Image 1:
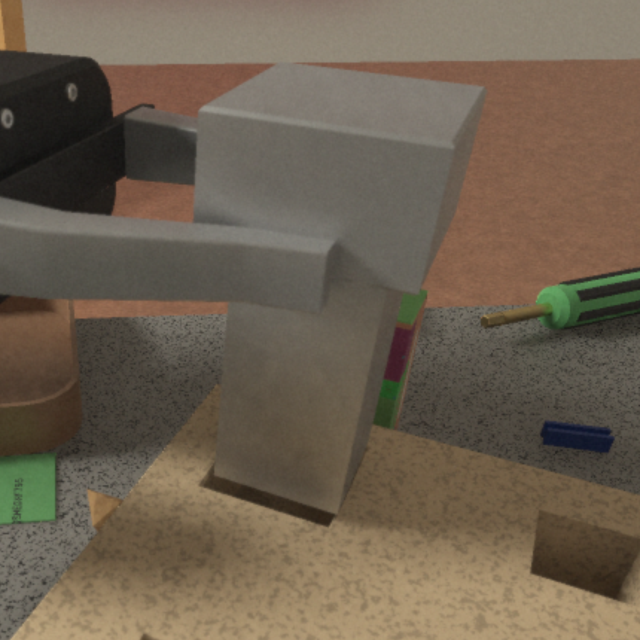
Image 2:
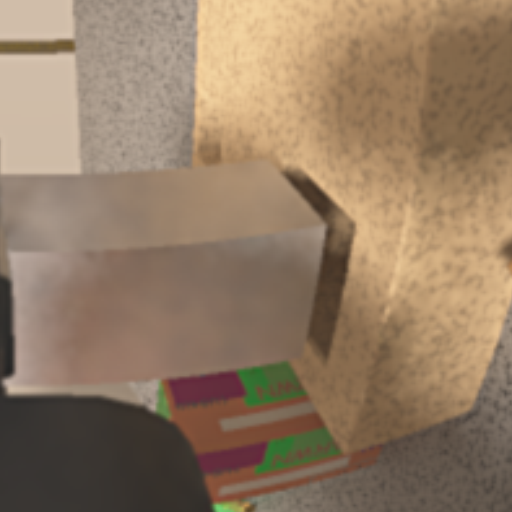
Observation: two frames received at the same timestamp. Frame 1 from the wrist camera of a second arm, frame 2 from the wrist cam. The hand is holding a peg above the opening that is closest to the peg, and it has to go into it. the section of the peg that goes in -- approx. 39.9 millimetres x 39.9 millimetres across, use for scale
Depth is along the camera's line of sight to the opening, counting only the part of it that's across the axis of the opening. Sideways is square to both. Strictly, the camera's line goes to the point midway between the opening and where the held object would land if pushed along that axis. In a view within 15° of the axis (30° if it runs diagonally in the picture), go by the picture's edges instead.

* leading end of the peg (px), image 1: (293, 457)
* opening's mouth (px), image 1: (285, 466)
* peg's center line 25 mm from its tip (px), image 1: (304, 394)
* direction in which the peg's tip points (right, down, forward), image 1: [-0.03, 0.80, 0.60]
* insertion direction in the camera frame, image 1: [0.00, 0.81, 0.59]
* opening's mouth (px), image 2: (305, 256)
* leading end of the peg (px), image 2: (286, 255)
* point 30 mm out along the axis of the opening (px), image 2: (192, 274)
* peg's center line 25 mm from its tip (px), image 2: (191, 268)
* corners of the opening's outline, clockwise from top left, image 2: (284, 155), (353, 225), (324, 364), (269, 279)
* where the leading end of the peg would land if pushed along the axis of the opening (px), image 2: (302, 252)
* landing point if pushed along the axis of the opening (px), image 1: (292, 468)
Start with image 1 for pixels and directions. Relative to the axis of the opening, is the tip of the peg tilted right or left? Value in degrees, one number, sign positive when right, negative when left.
-1
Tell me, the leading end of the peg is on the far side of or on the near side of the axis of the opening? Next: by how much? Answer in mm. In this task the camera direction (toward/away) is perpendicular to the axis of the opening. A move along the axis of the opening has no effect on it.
near side, 0.7 mm
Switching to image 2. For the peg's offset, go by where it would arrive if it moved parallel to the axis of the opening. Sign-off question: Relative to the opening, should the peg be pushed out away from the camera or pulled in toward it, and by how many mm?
In toward the camera, 1.8 mm
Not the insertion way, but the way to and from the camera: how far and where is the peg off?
1.8 mm too far from the camera
